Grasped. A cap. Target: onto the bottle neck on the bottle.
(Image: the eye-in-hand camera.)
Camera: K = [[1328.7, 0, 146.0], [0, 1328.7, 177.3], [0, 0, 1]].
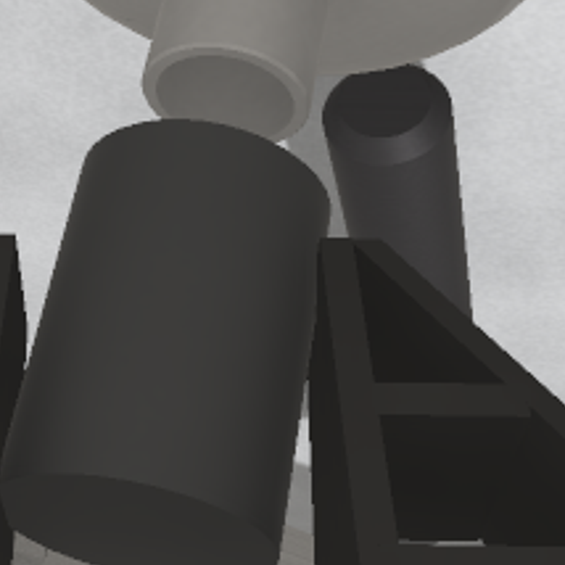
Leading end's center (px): (205, 191)
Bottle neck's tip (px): (224, 100)
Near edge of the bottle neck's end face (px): (236, 48)
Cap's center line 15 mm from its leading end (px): (153, 436)
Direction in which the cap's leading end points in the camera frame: [0.20, -0.82, 0.53]
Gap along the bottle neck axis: 0.0065 m
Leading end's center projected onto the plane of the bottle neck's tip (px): (225, 100)
